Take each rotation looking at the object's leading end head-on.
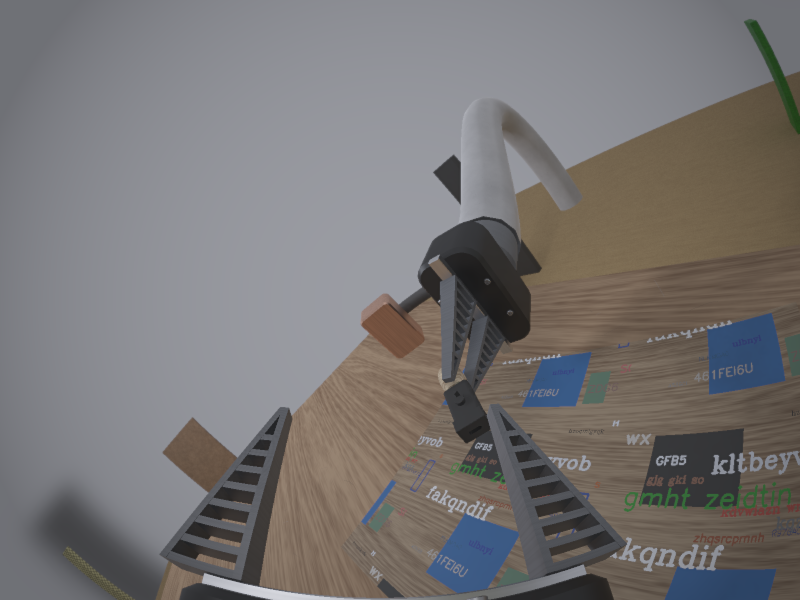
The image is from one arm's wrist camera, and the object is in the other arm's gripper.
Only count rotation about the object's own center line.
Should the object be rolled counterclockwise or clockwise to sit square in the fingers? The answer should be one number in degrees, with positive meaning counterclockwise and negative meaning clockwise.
6
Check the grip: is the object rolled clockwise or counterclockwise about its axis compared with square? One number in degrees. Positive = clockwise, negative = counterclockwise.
6
